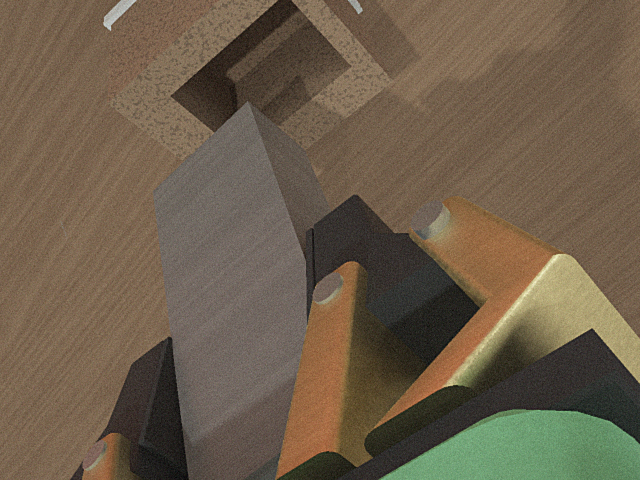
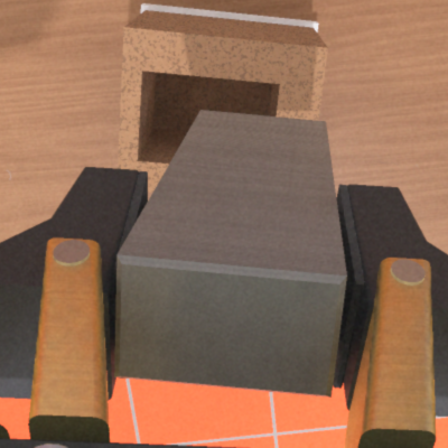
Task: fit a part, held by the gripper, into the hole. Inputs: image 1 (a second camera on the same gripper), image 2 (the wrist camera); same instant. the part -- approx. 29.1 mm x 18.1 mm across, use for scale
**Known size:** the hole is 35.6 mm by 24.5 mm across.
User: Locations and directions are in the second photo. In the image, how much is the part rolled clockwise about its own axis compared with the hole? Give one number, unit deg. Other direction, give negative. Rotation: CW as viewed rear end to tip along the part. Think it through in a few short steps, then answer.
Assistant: Across its tip, its midline runs from (202, 146) to (318, 156)
Matched to the hole, that would run from (202, 145) to (318, 158)
So it's rolled about 1° counterclockwise
=> -1
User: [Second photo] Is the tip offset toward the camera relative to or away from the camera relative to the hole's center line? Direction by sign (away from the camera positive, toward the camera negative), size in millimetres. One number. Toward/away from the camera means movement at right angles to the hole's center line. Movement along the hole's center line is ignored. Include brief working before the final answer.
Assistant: The second photo: tip at (260, 151), hole at (207, 123)
The first photo: tip at (228, 168), hole at (261, 81)
Let g be the gap along the axis, d the offset away from the second photo's camera, and s the offset to the right in the second photo
s ≈ 13.5 mm
In the second photo it looks 4.2 mm out along the axis: 0.27 g + 0.95 d - 0.13 s = 4.2
In the first photo it looks 16.3 mm out along the axis: 0.51 g - 0.74 d + 0.44 s = 16.3
Solving: g = 20.8 mm, d = 0.4 mm
=> +0.4
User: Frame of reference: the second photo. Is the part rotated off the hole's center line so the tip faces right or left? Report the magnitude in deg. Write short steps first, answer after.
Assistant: Tip at (260, 151)
50 mm back along its center line: (243, 240)
If it were straight, that would be at (266, 241)
The difference has a component of 23.0 px left
At about 5.96 px/mm, that's 23.0 / 5.96 = 3.9 mm
Its rear end leans asin(3.9 / 50) = 4° that way, so its tip points right
=> Right, 4°
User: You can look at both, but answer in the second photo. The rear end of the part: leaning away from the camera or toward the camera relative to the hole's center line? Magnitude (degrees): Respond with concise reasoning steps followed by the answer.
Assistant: If it were straight, the part would be seen about 18° from end-on
It's seen about 18° from end-on
Its rear end leans 18 - 18 = 0°
=> 0°
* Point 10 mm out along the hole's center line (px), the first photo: (267, 103)
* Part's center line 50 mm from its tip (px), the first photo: (274, 333)
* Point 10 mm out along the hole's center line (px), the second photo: (205, 133)
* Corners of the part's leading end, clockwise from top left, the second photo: (204, 112), (321, 123), (314, 189), (200, 178)
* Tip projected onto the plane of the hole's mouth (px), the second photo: (258, 127)
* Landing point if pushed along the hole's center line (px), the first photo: (220, 116)
